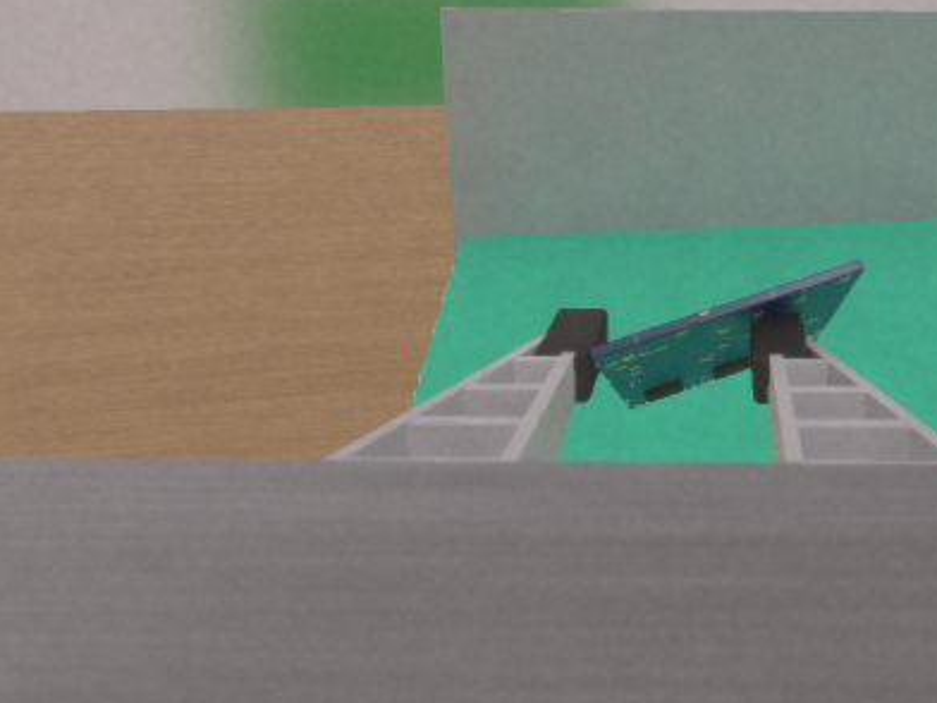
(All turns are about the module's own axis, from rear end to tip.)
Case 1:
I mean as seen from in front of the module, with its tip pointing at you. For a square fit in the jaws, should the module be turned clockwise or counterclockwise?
counterclockwise
